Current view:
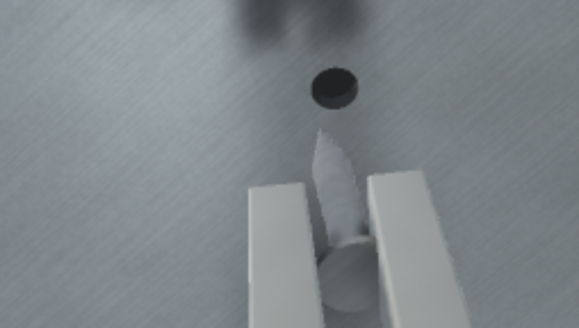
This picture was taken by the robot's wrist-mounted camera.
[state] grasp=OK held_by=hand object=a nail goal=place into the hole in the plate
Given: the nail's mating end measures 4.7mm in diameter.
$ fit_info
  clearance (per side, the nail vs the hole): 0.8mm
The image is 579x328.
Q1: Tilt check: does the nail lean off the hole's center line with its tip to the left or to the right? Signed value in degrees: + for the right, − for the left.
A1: -3

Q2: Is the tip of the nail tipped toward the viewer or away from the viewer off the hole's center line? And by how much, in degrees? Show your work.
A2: Tip at [321, 130]
20 mm back along its center line: [350, 239]
If it were straight, that would be at [338, 225]
The difference has a component of 17.6 px away from the viewer
At about 7.24 px/mm, that's 17.6 / 7.24 = 2.4 mm
Its tail end leans asin(2.4 / 20) = 7° that way, so its tip points toward the viewer
Answer: Toward, 7°
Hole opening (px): [334, 88]
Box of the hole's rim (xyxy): [310, 67, 358, 109]
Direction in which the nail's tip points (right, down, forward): [-0.17, -0.52, 0.84]
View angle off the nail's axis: 40°
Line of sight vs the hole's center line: 31°
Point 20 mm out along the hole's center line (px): [352, 174]

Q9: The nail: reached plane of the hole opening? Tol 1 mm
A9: No
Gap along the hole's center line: 9.7 mm
